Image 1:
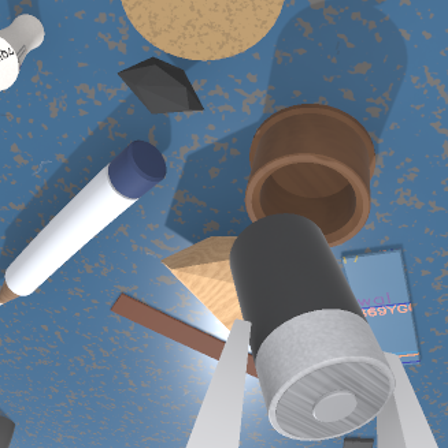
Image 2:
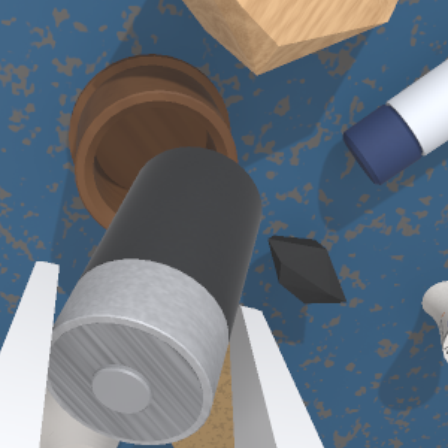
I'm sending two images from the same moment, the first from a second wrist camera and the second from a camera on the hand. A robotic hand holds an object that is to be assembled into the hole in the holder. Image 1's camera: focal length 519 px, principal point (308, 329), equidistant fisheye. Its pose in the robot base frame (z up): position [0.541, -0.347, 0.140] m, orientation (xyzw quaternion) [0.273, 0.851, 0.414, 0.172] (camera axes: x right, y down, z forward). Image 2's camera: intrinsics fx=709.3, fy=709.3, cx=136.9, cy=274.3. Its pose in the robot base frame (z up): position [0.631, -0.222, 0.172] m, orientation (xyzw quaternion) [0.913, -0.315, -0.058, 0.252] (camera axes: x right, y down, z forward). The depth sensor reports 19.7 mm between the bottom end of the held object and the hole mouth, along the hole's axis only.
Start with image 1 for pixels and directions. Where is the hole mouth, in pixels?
(307, 206)
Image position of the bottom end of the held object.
(278, 254)
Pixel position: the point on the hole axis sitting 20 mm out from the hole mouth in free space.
(301, 254)
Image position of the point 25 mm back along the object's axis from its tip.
(301, 318)
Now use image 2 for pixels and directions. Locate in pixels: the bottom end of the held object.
(196, 205)
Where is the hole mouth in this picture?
(156, 172)
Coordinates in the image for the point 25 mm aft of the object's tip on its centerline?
(165, 281)
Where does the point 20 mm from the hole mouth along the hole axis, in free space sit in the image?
(164, 210)
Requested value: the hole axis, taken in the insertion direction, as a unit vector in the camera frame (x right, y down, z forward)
[-0.05, -0.50, 0.87]
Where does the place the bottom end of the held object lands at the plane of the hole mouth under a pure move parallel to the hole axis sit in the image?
(185, 168)
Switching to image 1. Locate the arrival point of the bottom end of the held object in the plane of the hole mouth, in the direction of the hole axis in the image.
(285, 207)
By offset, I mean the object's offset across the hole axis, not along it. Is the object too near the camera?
No
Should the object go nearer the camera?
Yes
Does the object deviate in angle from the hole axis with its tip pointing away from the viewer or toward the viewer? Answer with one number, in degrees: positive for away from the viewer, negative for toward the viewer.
11
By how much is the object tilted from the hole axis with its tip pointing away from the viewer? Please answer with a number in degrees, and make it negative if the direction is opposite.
11
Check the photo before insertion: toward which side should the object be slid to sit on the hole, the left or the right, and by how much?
The right, 6.2 mm
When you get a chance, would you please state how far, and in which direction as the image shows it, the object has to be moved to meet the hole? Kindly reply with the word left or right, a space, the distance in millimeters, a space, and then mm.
right 6.2 mm
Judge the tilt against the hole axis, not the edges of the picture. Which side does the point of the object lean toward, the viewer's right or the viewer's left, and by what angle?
The viewer's left, 18°
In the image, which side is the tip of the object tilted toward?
Left
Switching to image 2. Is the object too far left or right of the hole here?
right
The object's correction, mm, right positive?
-6.3 mm
